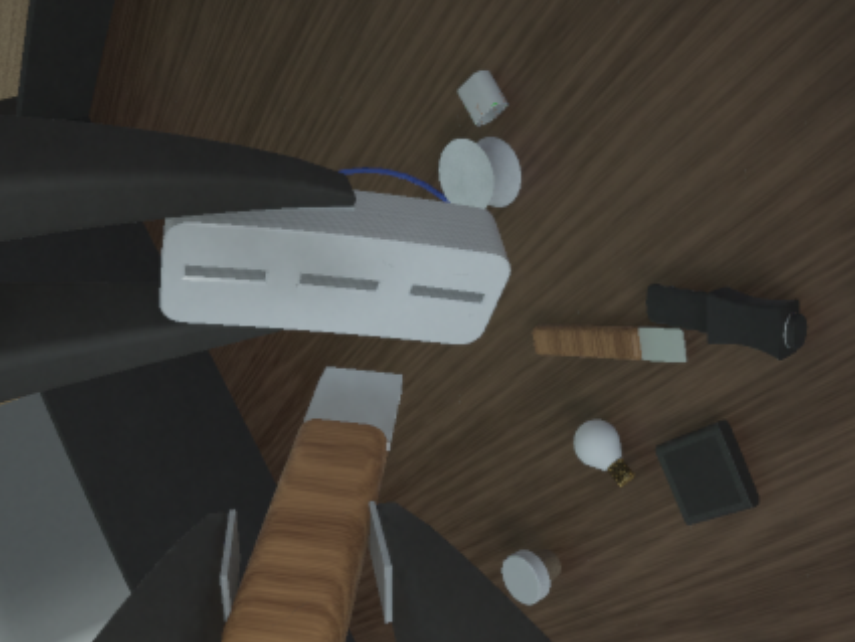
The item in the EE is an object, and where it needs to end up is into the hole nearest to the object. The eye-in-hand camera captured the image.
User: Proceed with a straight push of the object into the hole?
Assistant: No. Tilt the object's rear end 11.9 degrees to the right and 20.9 degrees away from the viewer, pivoting on its tip. Roll it 11.2 degrees clockwise, as seen from its rear end. Shift the object 4 mm to the left. Then push it straight in.
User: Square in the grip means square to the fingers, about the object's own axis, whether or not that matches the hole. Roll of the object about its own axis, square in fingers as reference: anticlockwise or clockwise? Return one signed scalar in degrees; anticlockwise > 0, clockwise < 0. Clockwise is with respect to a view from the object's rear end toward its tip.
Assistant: -2.4
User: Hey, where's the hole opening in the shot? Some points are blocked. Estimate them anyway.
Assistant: (339, 284)
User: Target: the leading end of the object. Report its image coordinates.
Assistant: (364, 372)
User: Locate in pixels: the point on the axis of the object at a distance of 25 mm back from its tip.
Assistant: (349, 424)
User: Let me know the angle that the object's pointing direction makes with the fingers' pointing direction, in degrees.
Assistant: 20.4 degrees
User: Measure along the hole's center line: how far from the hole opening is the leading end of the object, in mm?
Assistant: 34 mm
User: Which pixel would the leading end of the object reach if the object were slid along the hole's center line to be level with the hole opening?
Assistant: (352, 282)
